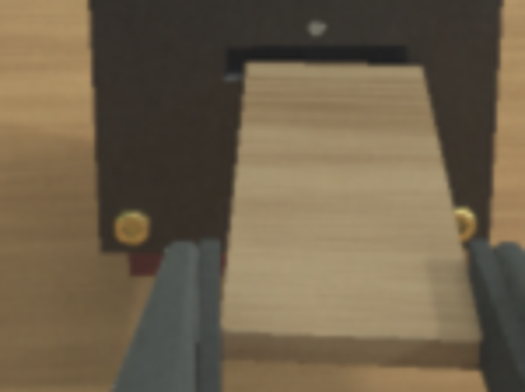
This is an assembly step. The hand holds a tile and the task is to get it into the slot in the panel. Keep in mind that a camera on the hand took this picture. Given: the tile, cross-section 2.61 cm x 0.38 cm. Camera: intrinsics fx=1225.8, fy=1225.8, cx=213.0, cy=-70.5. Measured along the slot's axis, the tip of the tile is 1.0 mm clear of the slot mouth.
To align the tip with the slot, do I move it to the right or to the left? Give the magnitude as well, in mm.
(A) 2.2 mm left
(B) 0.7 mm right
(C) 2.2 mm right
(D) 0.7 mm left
A
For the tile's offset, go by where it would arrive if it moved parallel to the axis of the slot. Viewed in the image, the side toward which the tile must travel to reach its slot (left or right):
Left
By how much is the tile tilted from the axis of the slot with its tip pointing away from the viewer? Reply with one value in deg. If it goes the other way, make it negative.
-1
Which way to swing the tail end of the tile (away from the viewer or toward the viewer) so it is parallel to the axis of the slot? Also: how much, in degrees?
1 deg toward
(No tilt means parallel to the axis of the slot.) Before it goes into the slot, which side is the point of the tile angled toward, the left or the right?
It's angled toward the right.
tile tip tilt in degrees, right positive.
4
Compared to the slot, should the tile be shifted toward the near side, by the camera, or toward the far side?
Toward the near side, 2.3 mm.
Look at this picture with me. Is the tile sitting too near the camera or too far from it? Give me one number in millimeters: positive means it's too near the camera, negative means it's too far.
-2.3 mm
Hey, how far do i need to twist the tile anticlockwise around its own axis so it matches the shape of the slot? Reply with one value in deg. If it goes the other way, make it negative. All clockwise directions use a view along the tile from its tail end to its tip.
+1
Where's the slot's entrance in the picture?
(315, 62)
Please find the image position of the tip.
(333, 75)
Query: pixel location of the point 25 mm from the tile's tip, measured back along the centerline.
(338, 156)
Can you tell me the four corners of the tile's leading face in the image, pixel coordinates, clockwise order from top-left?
(247, 61), (421, 66), (420, 89), (247, 84)
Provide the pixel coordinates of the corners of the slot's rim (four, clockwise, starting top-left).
(227, 49), (404, 47), (403, 74), (227, 76)
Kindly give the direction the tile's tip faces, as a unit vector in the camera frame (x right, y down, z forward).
[0.07, -0.31, 0.95]
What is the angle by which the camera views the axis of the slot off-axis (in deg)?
23
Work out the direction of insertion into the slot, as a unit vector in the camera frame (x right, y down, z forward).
[0.01, -0.28, 0.96]
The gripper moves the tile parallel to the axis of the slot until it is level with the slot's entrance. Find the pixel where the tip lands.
(333, 73)
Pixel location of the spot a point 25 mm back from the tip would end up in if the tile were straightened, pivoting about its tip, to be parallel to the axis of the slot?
(350, 150)
